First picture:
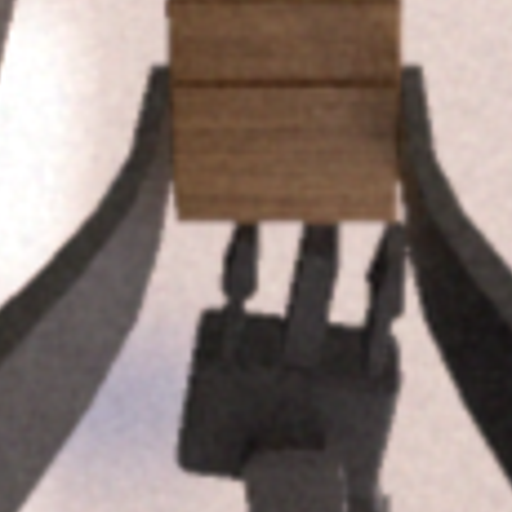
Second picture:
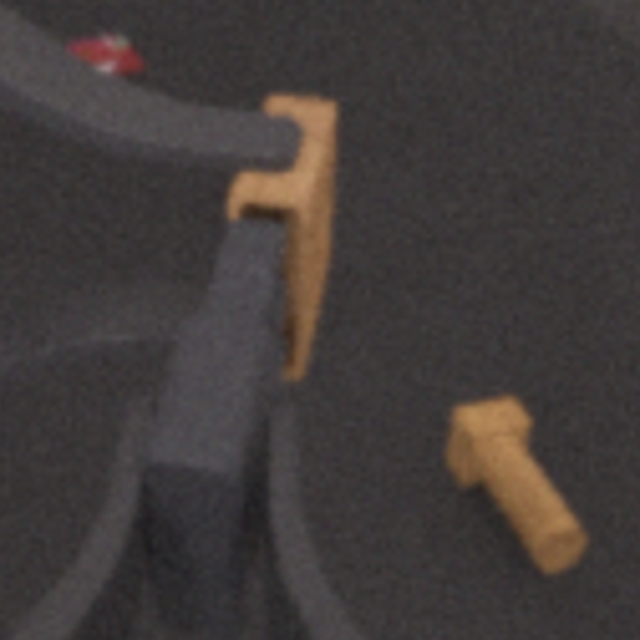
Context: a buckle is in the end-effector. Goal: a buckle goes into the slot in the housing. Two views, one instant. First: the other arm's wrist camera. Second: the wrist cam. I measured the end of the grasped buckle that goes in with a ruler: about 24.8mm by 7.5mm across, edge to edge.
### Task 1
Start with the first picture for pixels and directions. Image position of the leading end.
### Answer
x=323, y=232
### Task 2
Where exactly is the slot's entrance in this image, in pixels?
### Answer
x=287, y=190
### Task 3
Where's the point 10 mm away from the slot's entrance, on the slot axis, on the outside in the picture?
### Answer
x=288, y=252
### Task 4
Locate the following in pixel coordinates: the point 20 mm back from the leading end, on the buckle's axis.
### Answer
x=299, y=348
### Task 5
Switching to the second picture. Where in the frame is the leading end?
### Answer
x=259, y=286
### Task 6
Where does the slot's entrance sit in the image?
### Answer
x=266, y=288
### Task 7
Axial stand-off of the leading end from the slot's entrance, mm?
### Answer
6.7 mm
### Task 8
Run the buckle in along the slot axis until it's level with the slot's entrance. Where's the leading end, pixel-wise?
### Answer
x=267, y=259
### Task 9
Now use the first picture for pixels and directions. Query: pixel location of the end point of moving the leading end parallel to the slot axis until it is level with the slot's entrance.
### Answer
x=323, y=190
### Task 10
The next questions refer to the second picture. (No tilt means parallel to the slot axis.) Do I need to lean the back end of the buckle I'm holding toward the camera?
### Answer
Yes.
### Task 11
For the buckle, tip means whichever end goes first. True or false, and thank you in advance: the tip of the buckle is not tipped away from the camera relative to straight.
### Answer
True
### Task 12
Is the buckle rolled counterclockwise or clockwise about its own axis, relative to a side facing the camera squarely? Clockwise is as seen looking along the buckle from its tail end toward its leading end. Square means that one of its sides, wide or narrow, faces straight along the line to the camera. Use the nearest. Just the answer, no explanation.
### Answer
counterclockwise
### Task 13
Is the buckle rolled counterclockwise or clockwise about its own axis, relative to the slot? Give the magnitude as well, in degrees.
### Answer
0°
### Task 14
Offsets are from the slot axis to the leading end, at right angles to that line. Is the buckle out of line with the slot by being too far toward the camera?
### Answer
Yes
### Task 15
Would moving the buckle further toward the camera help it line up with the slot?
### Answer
No
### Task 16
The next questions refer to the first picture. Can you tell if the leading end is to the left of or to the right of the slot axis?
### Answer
right
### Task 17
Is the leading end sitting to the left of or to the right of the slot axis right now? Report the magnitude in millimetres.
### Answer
4.7 mm right
